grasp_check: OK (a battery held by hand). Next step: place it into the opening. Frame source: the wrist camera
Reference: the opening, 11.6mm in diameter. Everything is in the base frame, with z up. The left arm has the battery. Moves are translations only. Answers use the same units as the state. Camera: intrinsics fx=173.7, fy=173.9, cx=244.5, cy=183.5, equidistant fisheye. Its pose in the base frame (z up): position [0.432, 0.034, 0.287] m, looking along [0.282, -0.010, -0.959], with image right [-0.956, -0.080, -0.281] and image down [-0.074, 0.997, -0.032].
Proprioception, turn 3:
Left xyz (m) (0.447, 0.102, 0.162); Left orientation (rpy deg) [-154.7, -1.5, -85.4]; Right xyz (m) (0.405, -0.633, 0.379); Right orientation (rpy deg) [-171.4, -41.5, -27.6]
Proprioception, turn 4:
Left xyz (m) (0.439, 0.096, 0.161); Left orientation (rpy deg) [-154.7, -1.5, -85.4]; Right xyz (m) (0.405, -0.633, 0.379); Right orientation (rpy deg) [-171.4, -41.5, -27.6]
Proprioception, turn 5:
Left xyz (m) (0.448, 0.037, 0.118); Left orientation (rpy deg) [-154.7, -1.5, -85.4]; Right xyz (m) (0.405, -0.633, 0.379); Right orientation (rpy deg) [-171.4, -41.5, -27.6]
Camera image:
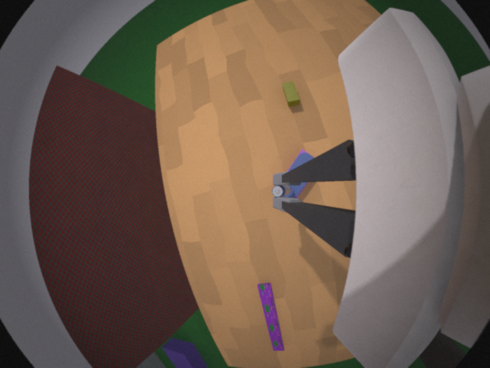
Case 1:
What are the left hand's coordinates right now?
(0.448, 0.037, 0.118)
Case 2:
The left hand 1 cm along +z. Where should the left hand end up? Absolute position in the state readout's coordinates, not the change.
(0.448, 0.037, 0.128)
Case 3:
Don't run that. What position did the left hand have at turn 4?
(0.439, 0.096, 0.161)
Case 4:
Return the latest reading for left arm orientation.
[-154.7, -1.5, -85.4]
